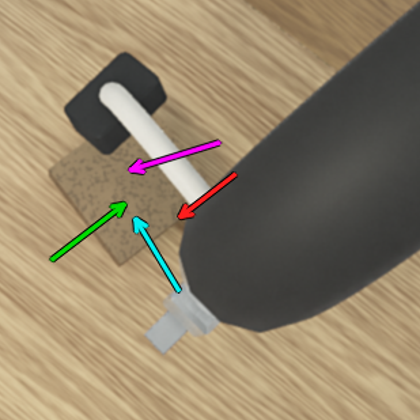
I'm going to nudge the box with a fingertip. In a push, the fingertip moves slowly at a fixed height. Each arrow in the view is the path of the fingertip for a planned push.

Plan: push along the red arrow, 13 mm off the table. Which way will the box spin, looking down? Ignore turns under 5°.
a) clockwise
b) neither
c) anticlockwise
a
